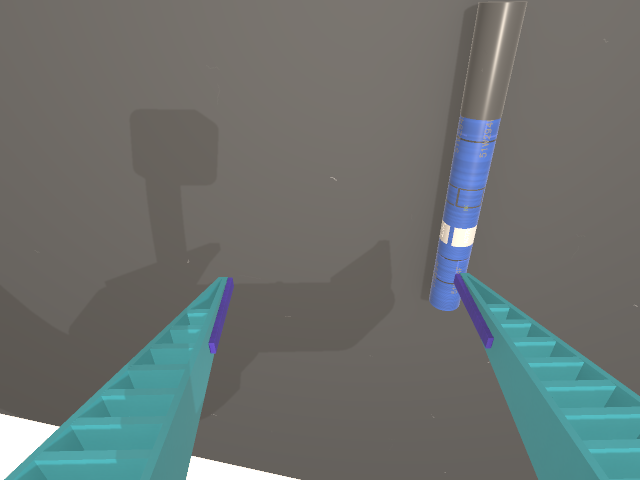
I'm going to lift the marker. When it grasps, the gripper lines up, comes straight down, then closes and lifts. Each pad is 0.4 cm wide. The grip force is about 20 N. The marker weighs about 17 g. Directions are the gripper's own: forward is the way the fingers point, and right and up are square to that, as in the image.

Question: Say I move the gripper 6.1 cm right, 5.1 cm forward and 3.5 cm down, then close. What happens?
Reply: It's held firmly, and lifts cleanly.

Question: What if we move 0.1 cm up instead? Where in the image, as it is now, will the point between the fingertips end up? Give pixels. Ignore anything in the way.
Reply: [344, 278]

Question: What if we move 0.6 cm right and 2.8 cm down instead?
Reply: [357, 334]

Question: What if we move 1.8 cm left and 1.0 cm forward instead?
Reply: [296, 264]

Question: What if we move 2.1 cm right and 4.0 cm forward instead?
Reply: [383, 224]

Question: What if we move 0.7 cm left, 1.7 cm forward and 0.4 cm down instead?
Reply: [322, 262]

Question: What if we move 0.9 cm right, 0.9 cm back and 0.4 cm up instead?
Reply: [373, 284]

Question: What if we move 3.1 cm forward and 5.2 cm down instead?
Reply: [337, 323]

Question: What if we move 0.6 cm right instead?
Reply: [361, 279]
